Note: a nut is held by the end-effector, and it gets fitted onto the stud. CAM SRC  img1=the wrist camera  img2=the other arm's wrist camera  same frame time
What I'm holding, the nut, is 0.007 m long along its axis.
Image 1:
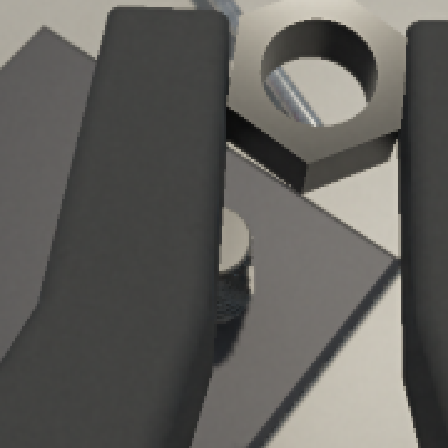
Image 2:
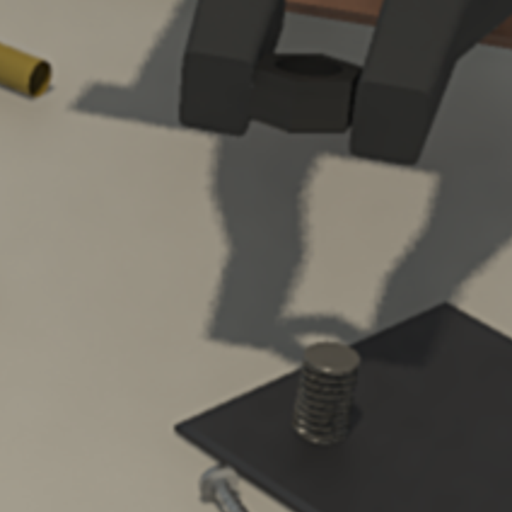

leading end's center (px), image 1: [312, 108]
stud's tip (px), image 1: [212, 238]
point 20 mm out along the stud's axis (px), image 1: [207, 133]
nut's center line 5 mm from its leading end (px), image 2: [307, 80]
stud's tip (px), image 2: [331, 355]
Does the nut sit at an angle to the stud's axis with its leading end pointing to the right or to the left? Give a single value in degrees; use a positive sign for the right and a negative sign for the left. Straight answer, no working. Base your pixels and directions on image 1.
-2
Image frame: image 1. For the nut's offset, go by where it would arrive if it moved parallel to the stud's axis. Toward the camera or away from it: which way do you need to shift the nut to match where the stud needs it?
Away
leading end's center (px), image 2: [303, 119]
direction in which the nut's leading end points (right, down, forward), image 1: [-0.12, 0.34, 0.93]
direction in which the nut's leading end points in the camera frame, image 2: [-0.07, 0.87, 0.49]
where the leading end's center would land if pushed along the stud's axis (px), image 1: [300, 279]
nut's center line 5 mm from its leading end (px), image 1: [317, 81]
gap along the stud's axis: 31.3 mm
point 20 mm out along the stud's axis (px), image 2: [352, 224]
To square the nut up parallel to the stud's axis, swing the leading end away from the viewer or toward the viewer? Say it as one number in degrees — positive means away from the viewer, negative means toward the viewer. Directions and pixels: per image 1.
-8
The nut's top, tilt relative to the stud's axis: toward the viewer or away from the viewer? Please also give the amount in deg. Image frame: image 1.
8° toward
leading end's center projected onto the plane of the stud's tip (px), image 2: [274, 329]
